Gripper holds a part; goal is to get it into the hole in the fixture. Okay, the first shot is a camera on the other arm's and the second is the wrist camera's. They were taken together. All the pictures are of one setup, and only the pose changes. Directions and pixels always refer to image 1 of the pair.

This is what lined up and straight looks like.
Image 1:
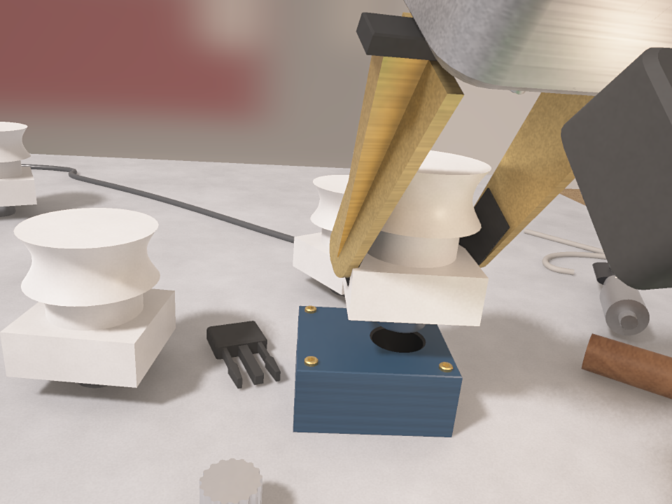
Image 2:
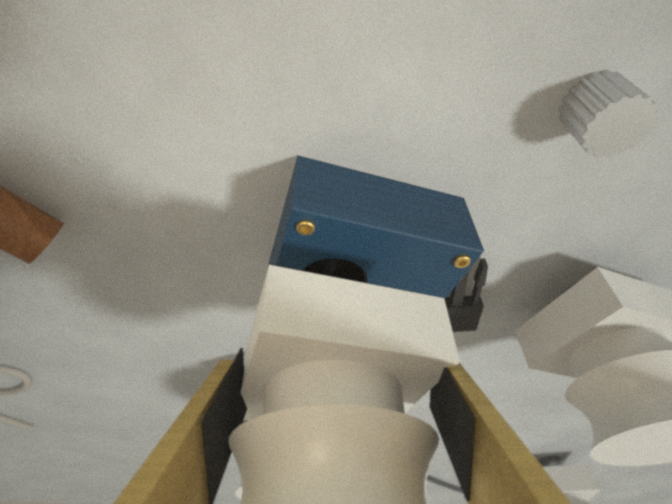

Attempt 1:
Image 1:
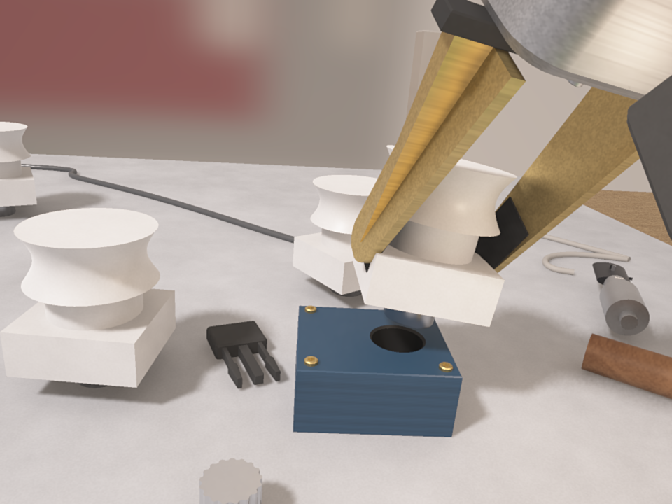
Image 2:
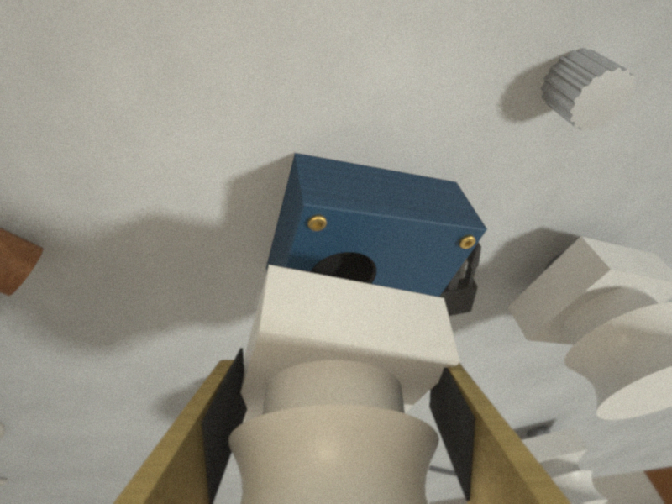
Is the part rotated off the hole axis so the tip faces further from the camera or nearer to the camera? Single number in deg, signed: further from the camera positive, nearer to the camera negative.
-5
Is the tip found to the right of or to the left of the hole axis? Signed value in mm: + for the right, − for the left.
3.1
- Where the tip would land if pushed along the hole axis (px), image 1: [405, 334]
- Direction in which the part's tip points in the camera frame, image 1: [-0.21, 0.94, 0.27]
